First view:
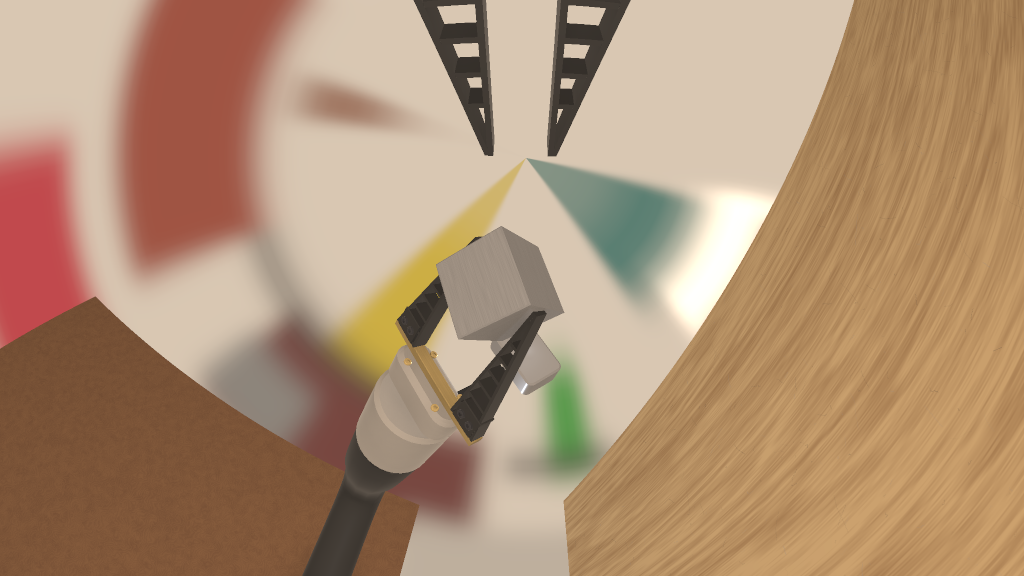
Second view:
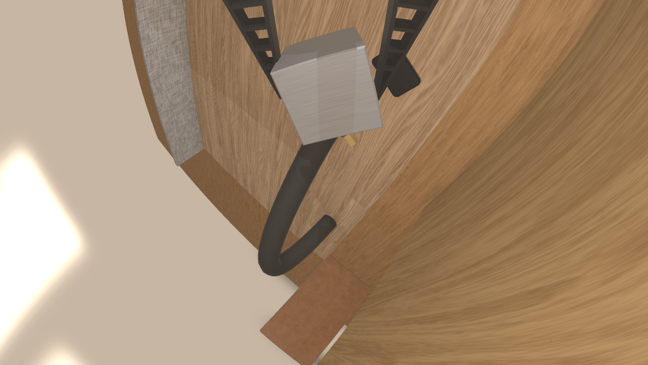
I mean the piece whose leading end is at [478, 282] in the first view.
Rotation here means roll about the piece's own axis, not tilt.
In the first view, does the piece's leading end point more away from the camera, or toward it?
toward

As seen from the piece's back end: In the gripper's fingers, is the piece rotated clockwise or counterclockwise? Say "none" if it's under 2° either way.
counterclockwise

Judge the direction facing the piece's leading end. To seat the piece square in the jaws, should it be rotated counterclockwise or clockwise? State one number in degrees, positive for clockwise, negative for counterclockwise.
-17

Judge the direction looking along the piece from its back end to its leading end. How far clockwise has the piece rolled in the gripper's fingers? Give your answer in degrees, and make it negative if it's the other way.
-17

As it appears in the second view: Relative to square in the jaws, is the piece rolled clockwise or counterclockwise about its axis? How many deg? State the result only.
17° counterclockwise
